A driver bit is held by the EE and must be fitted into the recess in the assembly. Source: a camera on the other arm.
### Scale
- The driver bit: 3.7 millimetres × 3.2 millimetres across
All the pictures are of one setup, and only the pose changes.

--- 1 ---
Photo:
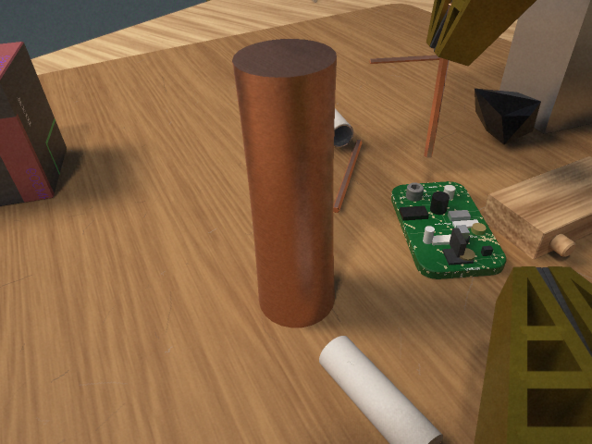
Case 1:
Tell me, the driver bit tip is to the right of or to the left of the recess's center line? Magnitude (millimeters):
right, 3.1 mm
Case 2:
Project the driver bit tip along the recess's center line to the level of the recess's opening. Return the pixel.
[423, 183]
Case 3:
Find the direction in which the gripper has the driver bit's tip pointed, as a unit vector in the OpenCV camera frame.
[0.04, 0.76, 0.65]

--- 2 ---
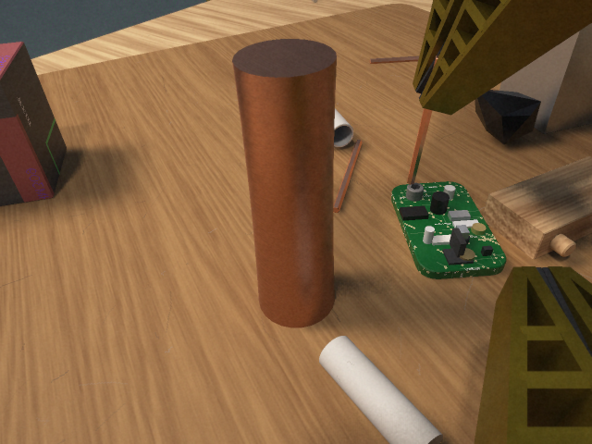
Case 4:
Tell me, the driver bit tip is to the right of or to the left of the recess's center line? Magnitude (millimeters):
left, 2.5 mm
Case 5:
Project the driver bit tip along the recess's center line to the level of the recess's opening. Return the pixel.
[410, 183]
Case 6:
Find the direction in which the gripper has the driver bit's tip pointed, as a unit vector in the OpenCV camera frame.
[0.02, 0.64, 0.76]

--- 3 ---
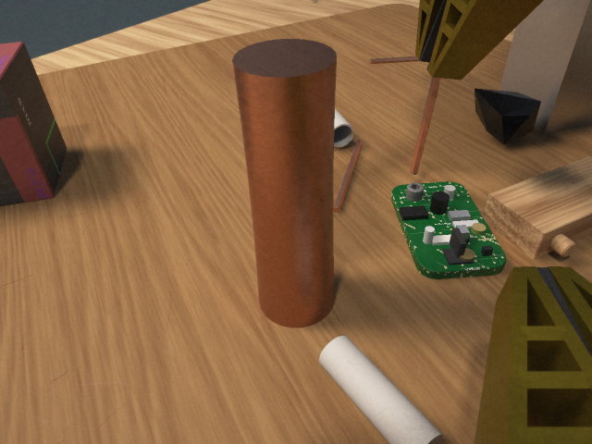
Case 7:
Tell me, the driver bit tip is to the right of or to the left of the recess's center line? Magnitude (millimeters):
left, 1.8 mm
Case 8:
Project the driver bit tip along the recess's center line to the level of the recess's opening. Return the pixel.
[411, 187]
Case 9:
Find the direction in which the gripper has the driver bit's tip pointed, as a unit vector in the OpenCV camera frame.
[-0.09, 0.85, 0.52]

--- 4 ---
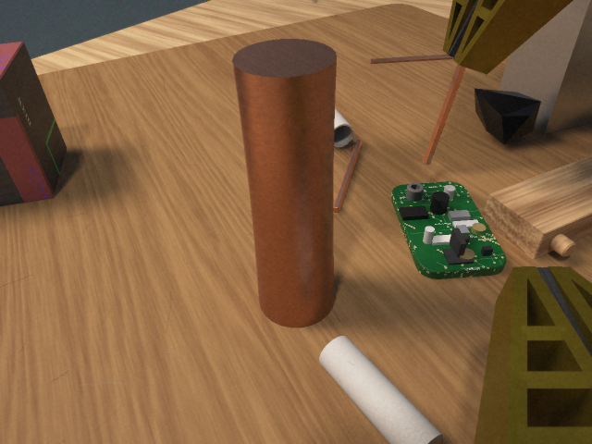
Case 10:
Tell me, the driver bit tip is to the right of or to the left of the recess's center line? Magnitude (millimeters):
right, 2.9 mm
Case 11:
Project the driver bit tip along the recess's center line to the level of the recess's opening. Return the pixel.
[422, 185]
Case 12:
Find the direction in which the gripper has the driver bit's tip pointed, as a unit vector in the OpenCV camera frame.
[-0.13, 0.77, 0.63]

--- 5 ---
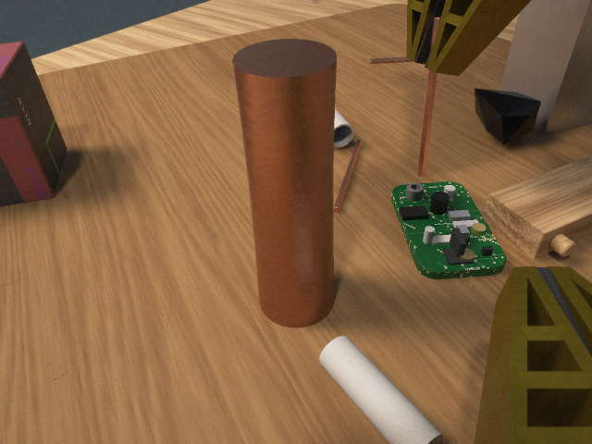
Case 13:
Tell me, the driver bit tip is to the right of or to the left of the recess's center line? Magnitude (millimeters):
right, 1.4 mm
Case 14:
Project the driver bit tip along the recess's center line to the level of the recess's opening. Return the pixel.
[417, 194]
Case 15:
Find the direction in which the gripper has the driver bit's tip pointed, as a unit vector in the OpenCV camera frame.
[0.04, 0.84, 0.53]

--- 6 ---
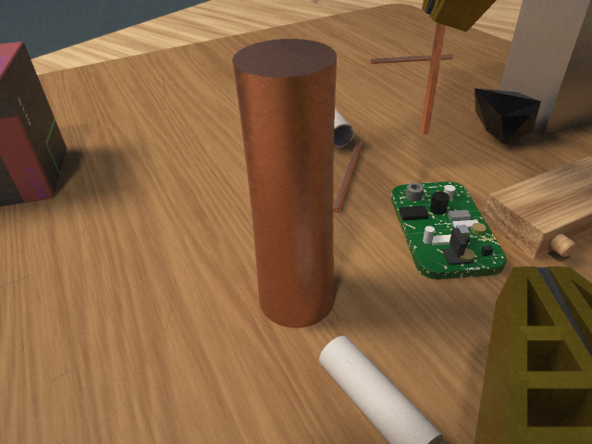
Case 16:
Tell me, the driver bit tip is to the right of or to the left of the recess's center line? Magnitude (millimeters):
0.0 mm
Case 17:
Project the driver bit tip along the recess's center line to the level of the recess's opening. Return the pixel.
[415, 186]
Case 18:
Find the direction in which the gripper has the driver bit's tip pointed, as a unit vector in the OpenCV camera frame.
[0.04, 0.77, 0.64]
